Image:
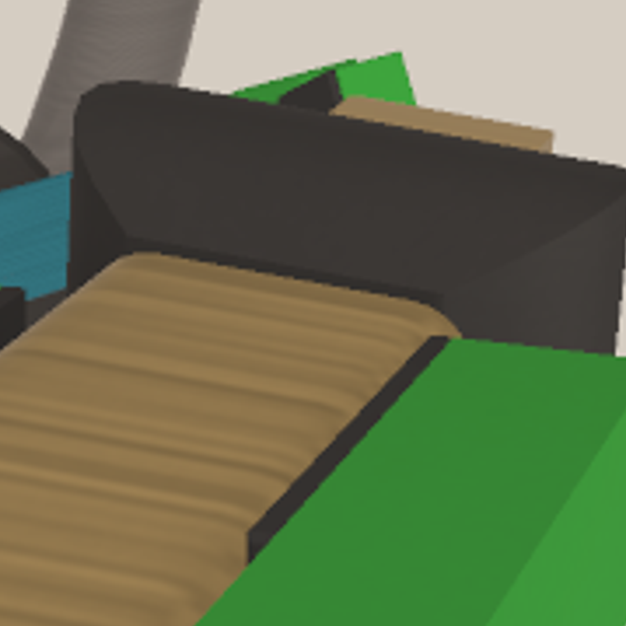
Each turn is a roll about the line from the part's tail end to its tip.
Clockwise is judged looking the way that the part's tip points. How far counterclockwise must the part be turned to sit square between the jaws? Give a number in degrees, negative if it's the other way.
4
